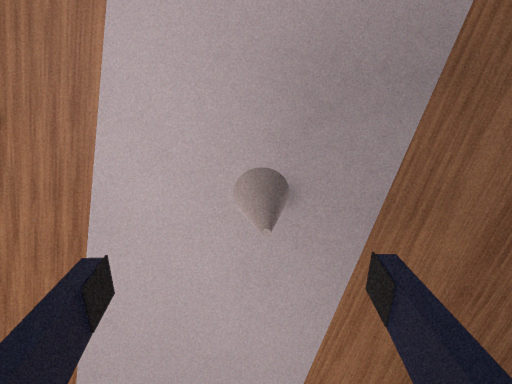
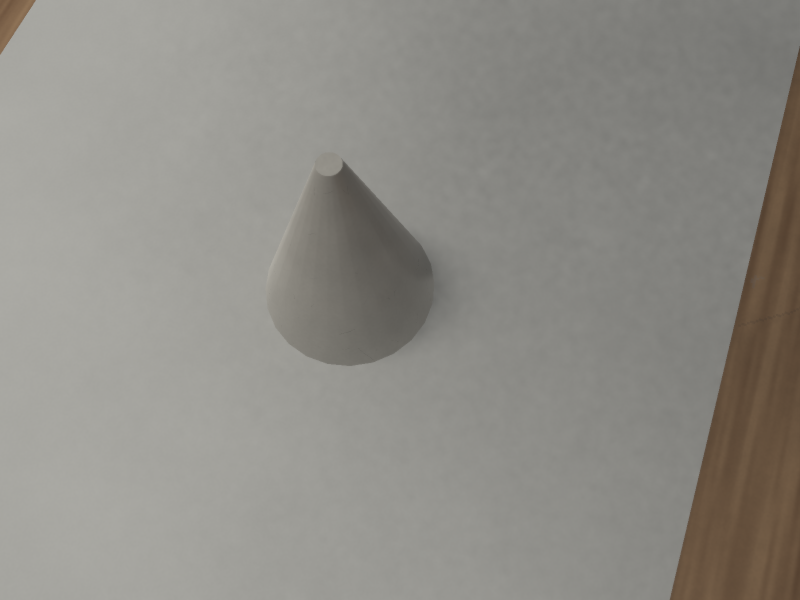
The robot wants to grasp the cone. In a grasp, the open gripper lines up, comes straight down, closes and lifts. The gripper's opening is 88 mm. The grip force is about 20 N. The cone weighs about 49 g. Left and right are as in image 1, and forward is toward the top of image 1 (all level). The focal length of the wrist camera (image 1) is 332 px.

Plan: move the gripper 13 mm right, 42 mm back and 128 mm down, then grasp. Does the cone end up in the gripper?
Yes.

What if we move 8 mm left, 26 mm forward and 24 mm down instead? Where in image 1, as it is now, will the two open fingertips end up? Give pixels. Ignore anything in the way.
(101, 177) and (335, 176)

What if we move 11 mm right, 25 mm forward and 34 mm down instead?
(160, 171) and (374, 170)

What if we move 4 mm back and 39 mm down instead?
(144, 228) and (338, 226)

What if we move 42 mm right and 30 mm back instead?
(237, 337) and (465, 332)
